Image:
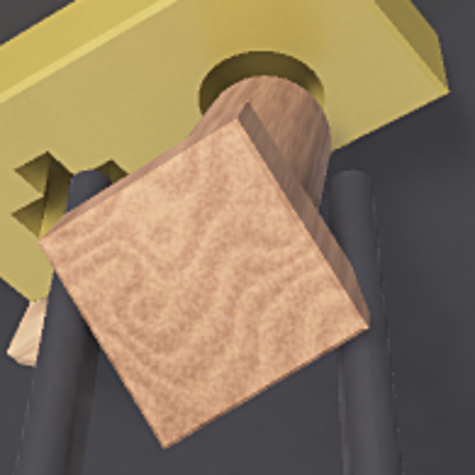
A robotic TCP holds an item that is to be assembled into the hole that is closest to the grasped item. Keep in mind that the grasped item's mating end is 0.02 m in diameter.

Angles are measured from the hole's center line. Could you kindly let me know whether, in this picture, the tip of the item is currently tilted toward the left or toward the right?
The tip is tilted toward the right.
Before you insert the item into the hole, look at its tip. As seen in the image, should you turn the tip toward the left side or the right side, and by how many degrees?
The left side, 6 degrees
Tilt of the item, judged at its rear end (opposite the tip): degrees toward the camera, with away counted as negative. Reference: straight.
31°
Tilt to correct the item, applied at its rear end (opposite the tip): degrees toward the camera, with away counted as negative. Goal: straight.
-31°
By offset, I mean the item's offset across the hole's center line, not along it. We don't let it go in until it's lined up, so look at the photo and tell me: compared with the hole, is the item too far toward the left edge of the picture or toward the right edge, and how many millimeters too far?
Toward the right edge, 0.8 mm
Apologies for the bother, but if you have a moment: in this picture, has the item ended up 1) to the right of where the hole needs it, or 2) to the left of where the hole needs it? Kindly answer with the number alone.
1
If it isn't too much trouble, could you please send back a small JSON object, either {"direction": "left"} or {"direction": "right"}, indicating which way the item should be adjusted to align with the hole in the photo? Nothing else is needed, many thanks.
{"direction": "left"}
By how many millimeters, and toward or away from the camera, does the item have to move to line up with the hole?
0.8 mm away from the camera.
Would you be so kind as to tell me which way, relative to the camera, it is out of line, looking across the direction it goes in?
Toward the camera
